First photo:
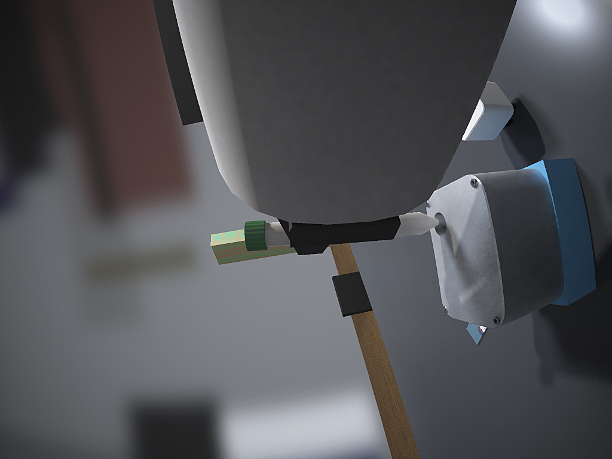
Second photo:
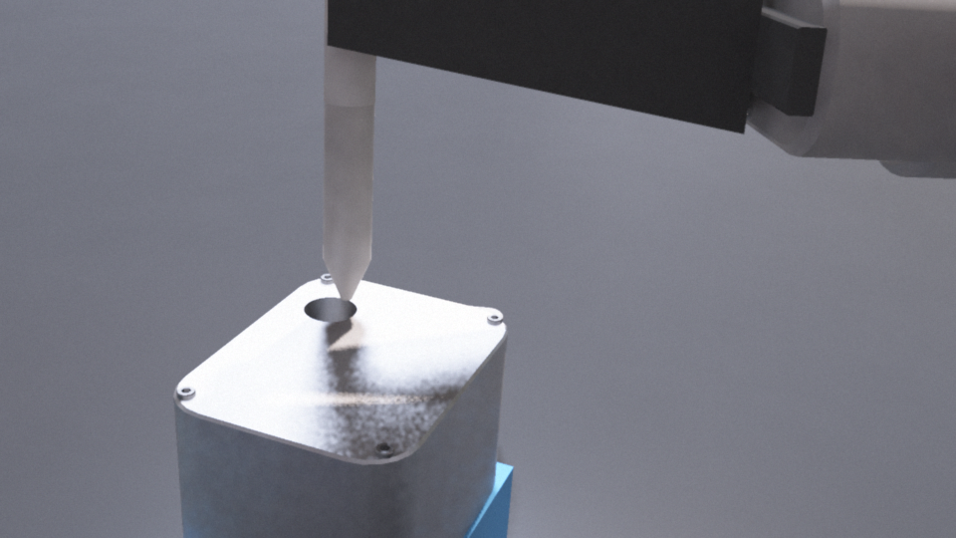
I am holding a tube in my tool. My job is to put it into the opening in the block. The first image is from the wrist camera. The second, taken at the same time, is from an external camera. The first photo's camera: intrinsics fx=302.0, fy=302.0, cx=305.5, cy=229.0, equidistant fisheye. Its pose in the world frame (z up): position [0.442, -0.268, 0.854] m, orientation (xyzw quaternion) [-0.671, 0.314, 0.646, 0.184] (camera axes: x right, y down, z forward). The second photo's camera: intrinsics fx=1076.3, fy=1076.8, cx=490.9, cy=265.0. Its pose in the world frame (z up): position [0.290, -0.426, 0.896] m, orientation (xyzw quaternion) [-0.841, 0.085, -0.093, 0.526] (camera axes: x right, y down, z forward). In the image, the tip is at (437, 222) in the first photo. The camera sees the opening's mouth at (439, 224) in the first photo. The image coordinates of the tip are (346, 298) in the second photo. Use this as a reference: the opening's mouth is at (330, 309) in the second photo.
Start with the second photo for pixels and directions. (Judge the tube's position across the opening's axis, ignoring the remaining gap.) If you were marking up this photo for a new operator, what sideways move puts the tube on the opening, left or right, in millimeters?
Left, 4.1 mm
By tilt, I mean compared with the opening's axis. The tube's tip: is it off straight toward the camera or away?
Toward, by 6°.
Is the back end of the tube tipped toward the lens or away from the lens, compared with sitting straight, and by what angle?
Away from the lens, 6°
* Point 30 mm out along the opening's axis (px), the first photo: (394, 232)
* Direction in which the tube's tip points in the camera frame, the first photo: [1.00, -0.07, 0.05]
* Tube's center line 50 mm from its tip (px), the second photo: (349, 110)
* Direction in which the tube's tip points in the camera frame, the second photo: [-0.06, 0.94, 0.34]
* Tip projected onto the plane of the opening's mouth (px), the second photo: (346, 310)
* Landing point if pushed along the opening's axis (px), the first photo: (442, 221)
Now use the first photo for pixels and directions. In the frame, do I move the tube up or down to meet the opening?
down
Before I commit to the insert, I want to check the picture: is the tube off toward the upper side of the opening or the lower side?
It's off toward the upper side in the picture.
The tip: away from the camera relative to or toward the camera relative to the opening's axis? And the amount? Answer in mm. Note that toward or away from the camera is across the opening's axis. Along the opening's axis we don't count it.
Toward, 3.9 mm
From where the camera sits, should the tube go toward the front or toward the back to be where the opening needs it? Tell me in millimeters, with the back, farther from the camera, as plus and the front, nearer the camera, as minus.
+3.9 mm
